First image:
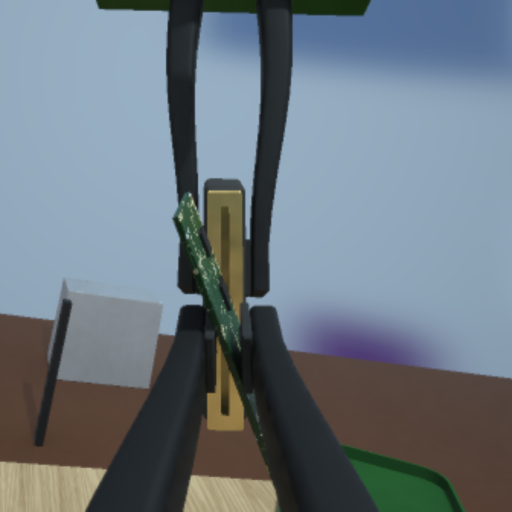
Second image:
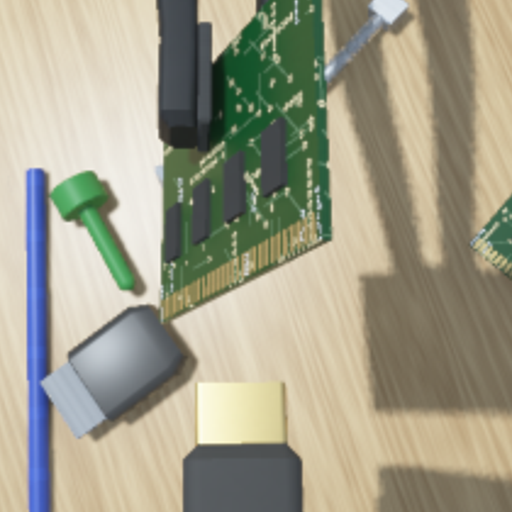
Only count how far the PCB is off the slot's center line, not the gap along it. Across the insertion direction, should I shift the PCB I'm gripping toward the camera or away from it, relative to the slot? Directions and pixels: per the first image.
I should shift it away from the camera.
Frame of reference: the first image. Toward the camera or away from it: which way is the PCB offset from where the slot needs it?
Toward
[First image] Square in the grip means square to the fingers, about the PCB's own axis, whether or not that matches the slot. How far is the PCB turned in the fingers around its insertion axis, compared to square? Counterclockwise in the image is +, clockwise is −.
20.4°
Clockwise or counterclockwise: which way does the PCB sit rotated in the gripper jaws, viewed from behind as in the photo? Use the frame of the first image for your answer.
Counterclockwise
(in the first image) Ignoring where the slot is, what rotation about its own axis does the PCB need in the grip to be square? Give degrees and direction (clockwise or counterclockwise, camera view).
20.4° clockwise
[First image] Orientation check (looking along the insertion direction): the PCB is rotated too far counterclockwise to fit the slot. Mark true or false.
True
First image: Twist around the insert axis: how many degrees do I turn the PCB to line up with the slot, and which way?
21.4°, clockwise
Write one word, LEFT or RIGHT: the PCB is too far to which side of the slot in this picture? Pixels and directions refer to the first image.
RIGHT
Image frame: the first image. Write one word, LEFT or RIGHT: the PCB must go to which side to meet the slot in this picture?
LEFT
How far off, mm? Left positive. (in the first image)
-1 mm
